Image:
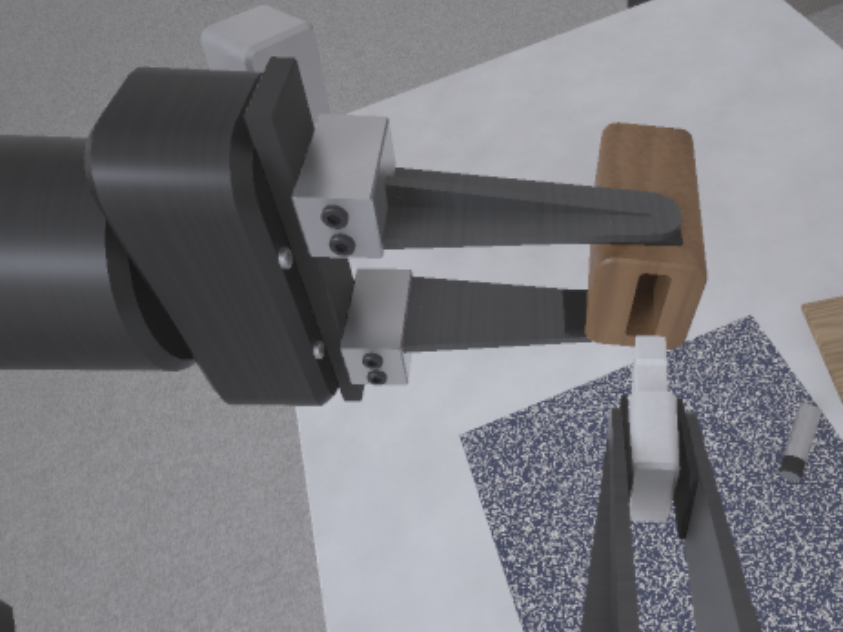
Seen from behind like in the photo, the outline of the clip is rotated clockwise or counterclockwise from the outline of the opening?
counterclockwise

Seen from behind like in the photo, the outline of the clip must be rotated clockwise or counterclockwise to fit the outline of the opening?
clockwise

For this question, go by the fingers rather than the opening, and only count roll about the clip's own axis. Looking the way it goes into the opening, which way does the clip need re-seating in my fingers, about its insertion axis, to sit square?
Clockwise

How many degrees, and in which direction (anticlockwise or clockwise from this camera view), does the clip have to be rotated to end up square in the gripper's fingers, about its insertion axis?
3.3°, clockwise
